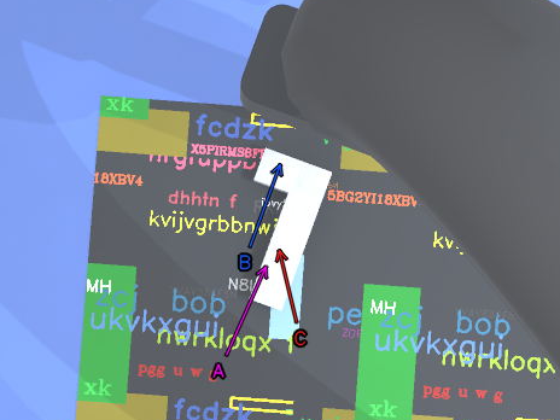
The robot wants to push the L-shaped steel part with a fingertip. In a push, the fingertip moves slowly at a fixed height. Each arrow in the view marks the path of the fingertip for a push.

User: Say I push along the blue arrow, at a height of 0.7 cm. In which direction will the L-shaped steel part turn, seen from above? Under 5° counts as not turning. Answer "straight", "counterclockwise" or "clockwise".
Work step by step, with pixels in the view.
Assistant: The push goes from (249, 246) to (280, 164).
In the view, it goes mostly up.
The center of mass is at (287, 222).
The push's line passes left of the center of mass.
Pushing up, left of the center of mass, turns it clockwise.
Answer: clockwise
